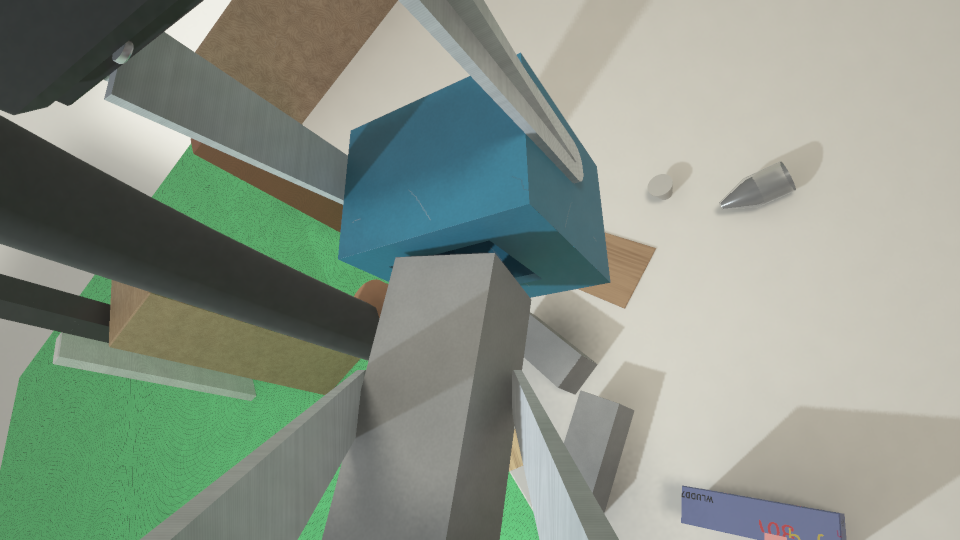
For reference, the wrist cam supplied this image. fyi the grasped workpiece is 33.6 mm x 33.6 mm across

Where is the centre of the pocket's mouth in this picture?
(468, 273)
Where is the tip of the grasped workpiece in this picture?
(466, 278)
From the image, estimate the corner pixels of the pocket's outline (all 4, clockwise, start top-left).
(397, 267), (487, 244), (535, 278), (454, 295)
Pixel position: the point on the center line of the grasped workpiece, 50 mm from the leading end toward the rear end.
(435, 438)
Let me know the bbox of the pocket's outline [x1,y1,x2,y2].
[397, 244, 535, 295]
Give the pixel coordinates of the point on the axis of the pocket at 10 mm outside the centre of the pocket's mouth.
(468, 300)
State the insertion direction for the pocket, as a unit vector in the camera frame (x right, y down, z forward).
[-0.01, -0.93, 0.36]
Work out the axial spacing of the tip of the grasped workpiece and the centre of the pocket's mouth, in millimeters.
5.8 mm
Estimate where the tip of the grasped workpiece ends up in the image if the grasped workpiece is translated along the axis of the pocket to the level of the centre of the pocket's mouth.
(466, 262)
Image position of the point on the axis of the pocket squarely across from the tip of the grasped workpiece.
(468, 288)
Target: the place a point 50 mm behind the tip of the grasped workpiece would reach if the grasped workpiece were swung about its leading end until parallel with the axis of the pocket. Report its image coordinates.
(466, 441)
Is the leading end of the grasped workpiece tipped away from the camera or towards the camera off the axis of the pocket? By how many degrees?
Away, 3 degrees
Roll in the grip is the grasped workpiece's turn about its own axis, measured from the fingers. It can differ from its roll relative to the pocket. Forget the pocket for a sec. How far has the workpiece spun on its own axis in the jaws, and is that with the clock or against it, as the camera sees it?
24 degrees against the clock
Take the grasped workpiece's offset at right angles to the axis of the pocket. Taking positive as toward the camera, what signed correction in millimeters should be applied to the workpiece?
-10.0 mm
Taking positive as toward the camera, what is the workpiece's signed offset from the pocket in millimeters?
+10.0 mm
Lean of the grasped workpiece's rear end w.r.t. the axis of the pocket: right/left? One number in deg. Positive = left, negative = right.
10
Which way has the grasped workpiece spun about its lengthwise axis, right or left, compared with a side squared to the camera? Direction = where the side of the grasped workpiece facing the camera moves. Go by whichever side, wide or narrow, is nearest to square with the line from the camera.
Left
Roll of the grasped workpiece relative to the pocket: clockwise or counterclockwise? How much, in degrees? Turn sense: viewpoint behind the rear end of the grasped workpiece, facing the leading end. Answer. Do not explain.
Clockwise, 7 degrees
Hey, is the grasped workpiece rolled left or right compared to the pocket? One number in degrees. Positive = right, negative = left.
7
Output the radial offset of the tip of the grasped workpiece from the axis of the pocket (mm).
10.0 mm
